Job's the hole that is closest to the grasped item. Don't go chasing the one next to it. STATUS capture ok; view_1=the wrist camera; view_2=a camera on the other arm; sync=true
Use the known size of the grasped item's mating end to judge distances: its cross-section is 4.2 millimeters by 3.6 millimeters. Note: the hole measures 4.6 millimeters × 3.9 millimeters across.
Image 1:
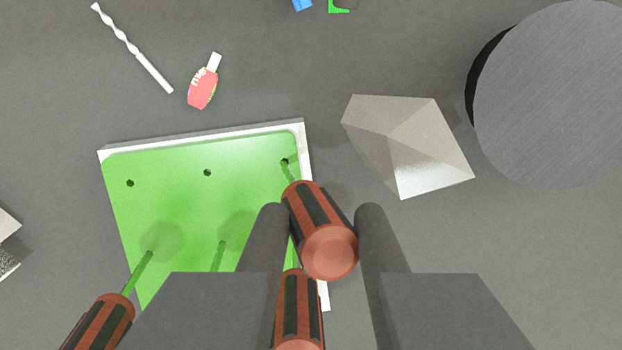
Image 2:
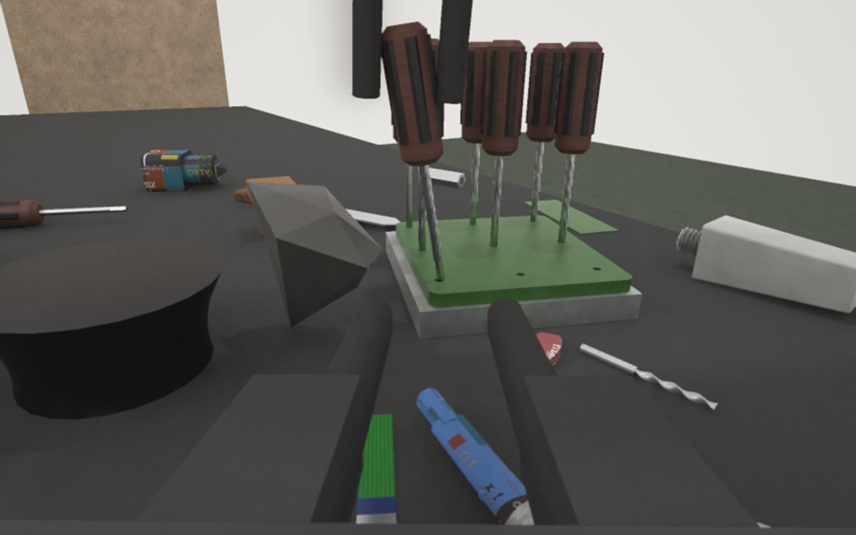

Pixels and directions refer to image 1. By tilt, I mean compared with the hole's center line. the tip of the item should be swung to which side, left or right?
right
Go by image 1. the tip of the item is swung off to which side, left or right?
left
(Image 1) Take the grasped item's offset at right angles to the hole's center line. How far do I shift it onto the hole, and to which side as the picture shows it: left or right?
0.9 mm to the right
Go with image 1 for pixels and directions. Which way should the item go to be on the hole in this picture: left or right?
right
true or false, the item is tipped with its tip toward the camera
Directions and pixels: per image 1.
false
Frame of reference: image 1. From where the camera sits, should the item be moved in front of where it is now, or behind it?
in front
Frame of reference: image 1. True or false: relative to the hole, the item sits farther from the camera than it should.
True
